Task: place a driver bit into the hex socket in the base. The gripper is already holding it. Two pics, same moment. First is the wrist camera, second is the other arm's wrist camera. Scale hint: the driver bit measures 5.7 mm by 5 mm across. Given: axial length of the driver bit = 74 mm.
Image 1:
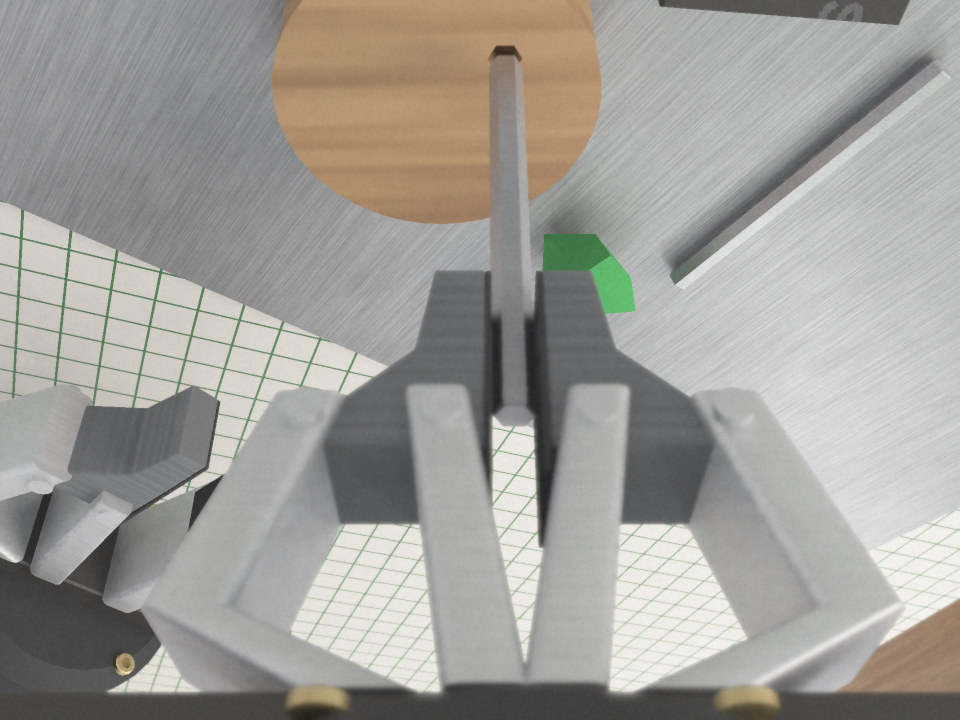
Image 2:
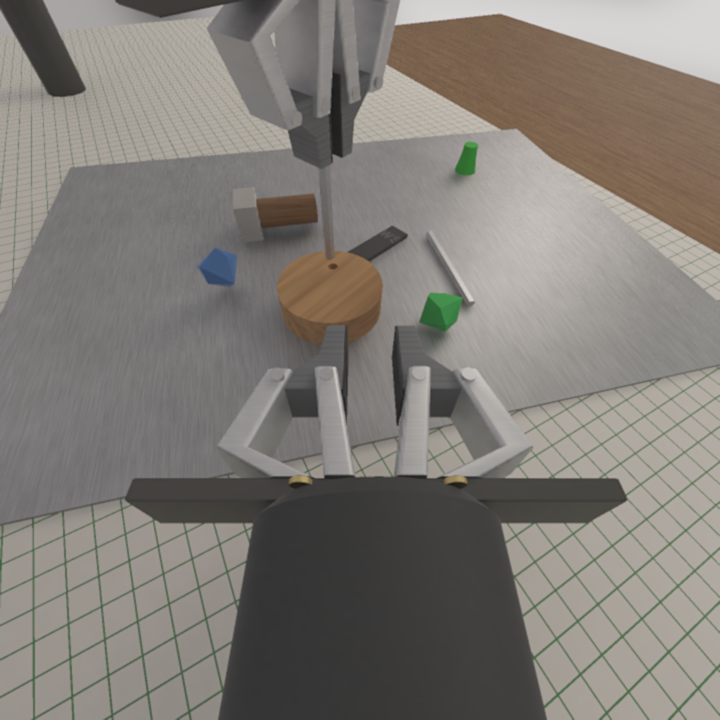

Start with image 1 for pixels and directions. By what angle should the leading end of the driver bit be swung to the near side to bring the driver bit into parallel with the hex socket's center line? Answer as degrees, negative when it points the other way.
0

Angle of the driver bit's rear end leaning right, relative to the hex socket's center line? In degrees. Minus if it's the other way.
-1

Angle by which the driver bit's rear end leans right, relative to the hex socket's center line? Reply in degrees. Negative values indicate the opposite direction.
-1

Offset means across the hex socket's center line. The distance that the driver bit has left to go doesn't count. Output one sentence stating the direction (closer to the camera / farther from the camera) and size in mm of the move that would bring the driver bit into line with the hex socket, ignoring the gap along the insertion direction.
Move it 2.0 mm farther from the camera.

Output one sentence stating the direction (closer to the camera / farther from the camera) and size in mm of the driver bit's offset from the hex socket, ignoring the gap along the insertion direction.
The driver bit is 2.0 mm closer to the camera.
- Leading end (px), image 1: [505, 66]
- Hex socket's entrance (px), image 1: [504, 58]
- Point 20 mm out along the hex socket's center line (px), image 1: [508, 129]
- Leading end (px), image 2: [330, 257]
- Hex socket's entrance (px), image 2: [333, 266]
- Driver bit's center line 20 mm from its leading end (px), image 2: [328, 227]
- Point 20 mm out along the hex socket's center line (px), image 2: [331, 237]
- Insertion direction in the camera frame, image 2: [-0.02, 0.59, 0.81]
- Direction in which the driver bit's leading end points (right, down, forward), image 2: [-0.01, 0.58, 0.82]
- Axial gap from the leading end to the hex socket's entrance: 5.4 mm
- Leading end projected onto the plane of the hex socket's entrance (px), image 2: [330, 265]
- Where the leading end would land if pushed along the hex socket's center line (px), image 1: [504, 48]

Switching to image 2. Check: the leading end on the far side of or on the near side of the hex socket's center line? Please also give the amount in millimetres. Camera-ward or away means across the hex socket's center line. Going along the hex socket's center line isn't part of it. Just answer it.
1.4 mm to the far side

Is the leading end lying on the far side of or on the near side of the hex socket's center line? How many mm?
1.4 mm to the far side
